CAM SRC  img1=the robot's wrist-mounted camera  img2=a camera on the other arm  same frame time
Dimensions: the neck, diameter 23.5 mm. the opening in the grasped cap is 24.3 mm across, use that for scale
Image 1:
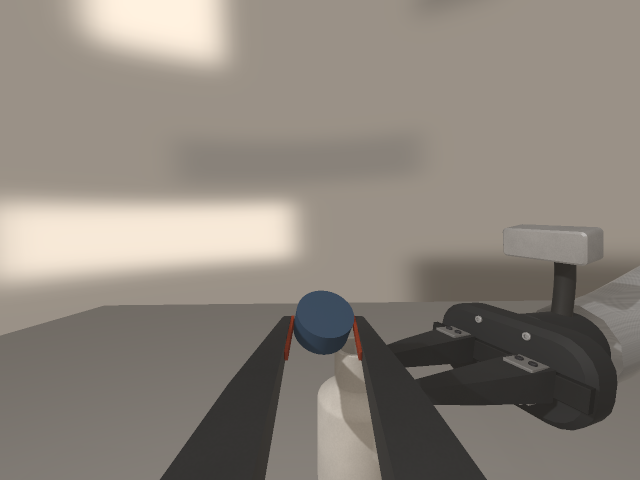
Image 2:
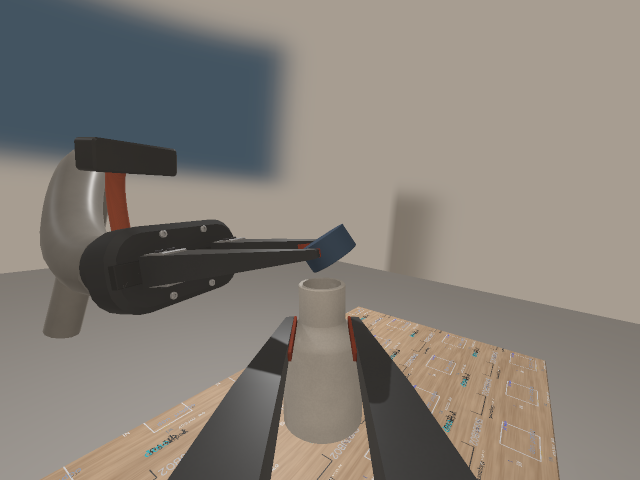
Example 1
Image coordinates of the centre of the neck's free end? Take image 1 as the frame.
(357, 346)

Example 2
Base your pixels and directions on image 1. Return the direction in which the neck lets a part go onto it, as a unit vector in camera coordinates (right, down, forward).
[0.00, 1.00, 0.08]

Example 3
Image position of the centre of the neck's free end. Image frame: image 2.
(322, 283)

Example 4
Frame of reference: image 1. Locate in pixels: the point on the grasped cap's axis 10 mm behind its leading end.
(324, 317)

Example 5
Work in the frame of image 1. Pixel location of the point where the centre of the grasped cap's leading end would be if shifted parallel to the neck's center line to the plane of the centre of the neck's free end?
(320, 347)

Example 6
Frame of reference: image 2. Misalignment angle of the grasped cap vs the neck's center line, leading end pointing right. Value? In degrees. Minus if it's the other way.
33

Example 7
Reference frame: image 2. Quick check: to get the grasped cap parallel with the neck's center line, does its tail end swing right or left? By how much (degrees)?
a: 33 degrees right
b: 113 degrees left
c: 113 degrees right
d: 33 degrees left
a

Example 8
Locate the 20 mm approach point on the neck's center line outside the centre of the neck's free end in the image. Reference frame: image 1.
(357, 308)

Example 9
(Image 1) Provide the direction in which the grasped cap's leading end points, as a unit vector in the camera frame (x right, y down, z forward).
[-0.18, 0.79, 0.59]

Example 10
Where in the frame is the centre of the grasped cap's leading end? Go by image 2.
(334, 258)

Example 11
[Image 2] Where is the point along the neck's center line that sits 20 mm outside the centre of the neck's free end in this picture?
(321, 244)

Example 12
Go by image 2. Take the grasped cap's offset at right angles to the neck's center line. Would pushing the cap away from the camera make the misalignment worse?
Yes

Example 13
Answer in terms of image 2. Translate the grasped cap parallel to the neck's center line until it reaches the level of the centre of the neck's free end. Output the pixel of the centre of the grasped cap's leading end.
(334, 274)

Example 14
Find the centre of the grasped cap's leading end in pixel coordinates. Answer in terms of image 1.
(320, 329)

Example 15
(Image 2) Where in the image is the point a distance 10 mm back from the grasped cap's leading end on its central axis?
(324, 243)

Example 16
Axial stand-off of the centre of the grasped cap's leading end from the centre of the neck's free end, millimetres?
9.2 mm

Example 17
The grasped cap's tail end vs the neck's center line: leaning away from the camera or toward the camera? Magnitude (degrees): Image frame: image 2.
3 degrees away

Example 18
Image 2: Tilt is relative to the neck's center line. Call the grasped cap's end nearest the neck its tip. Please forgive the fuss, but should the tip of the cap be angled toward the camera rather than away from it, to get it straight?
No

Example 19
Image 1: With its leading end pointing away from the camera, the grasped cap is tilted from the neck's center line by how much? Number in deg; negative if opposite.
31

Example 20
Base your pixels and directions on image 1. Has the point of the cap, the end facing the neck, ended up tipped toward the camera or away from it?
Away from it
